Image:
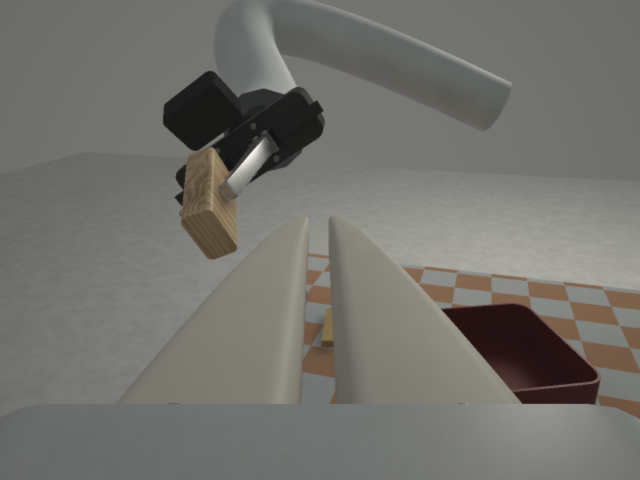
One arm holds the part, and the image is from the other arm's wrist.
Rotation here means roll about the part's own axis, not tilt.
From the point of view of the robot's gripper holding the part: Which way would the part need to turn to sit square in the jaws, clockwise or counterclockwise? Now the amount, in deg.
clockwise, 12°
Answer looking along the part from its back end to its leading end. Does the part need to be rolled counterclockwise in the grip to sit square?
no
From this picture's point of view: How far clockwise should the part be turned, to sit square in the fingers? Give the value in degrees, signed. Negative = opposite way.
-12
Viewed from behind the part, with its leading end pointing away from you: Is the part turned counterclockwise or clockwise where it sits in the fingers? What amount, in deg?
counterclockwise, 12°
